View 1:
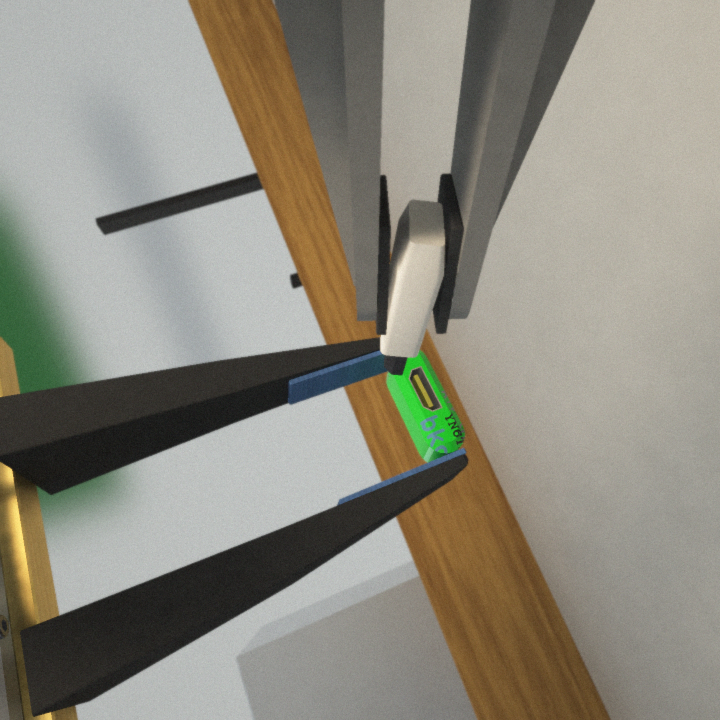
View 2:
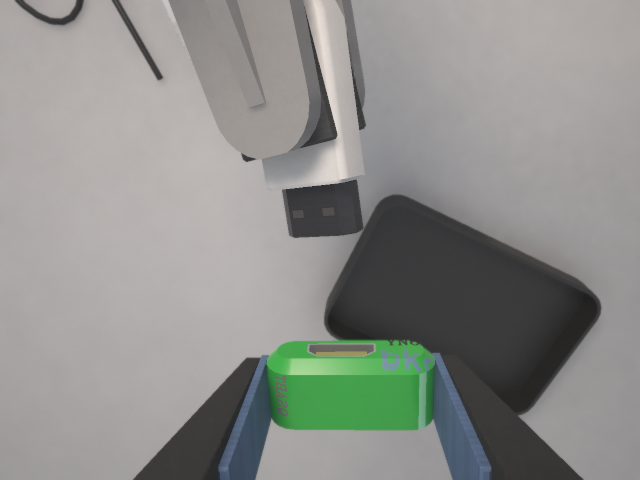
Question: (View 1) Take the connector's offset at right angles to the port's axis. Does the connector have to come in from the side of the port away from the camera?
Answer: No

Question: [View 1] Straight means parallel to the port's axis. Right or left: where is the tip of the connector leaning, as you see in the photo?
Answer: left

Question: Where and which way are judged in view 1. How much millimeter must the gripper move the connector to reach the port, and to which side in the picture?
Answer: 10.7 mm to the right

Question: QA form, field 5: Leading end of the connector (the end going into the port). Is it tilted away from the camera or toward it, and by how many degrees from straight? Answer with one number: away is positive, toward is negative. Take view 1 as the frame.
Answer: -10°

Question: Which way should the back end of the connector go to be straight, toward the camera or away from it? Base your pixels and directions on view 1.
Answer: Toward the camera, by 10°.

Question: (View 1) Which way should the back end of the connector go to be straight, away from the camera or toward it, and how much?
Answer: Toward the camera, 10 degrees.

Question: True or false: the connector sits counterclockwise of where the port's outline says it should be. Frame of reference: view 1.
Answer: False.
